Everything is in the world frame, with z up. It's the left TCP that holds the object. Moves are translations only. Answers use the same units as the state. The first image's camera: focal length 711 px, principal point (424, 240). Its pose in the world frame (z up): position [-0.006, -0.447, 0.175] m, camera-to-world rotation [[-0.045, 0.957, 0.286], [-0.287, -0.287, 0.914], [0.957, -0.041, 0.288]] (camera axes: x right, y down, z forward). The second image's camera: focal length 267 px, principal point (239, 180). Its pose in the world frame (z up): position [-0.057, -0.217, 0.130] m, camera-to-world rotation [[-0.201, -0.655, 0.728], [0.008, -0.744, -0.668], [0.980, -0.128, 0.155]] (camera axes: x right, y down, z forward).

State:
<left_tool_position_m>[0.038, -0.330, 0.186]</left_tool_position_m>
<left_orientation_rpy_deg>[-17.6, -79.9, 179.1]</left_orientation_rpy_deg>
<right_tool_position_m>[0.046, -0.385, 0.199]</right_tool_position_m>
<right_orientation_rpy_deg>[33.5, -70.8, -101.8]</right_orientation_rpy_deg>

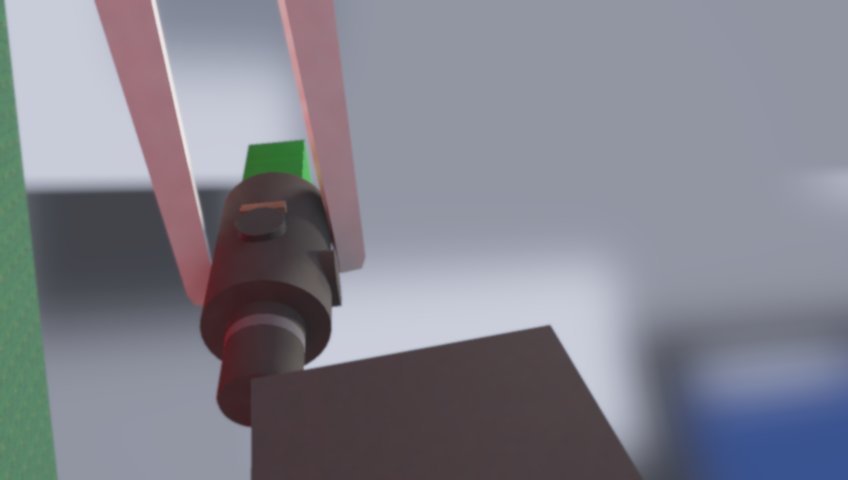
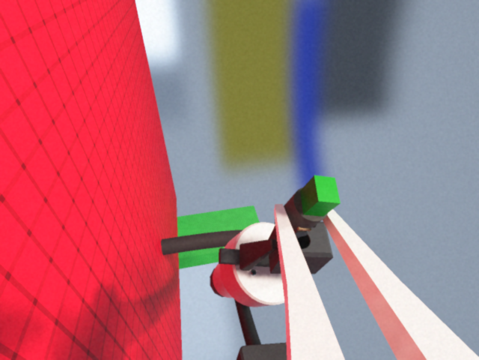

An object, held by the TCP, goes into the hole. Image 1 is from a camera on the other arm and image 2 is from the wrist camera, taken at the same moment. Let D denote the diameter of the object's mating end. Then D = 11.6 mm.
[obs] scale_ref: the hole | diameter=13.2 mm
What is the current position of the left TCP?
[0.038, -0.330, 0.186]
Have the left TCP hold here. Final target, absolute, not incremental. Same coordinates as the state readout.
[0.038, -0.330, 0.186]
